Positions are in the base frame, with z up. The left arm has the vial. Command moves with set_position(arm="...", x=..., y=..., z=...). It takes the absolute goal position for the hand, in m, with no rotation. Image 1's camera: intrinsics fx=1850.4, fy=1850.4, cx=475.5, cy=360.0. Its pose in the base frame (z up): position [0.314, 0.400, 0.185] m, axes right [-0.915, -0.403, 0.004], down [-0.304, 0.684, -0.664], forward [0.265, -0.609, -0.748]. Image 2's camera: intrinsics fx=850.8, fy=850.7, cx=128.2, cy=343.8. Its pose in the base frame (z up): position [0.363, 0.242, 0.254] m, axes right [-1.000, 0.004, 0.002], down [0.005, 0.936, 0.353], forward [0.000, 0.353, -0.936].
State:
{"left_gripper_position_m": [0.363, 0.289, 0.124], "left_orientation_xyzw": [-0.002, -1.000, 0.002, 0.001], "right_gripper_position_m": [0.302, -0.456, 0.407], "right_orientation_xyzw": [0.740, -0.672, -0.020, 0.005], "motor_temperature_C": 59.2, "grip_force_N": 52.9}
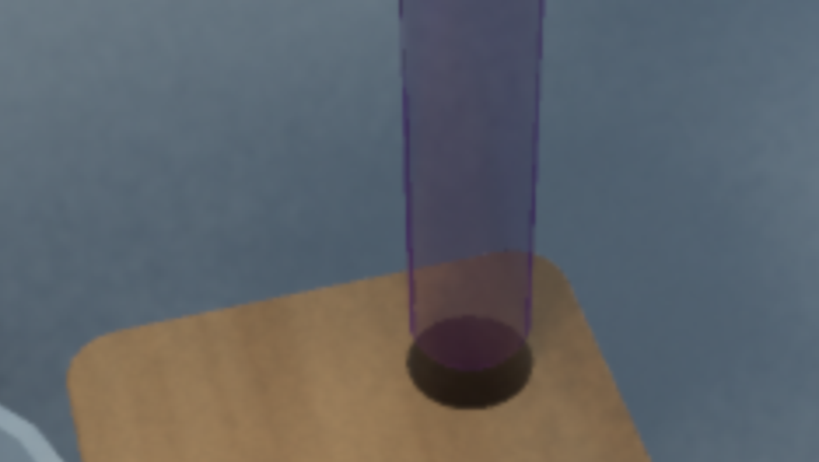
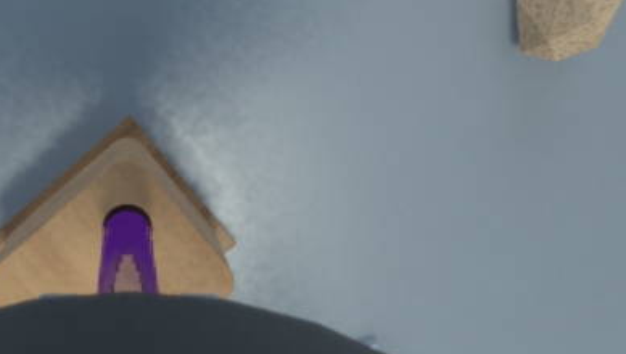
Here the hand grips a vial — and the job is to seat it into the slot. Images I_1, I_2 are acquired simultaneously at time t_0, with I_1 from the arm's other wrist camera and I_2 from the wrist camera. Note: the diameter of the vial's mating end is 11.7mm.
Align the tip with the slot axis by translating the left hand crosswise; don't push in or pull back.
set_position(arm="left", x=0.363, y=0.289, z=0.124)
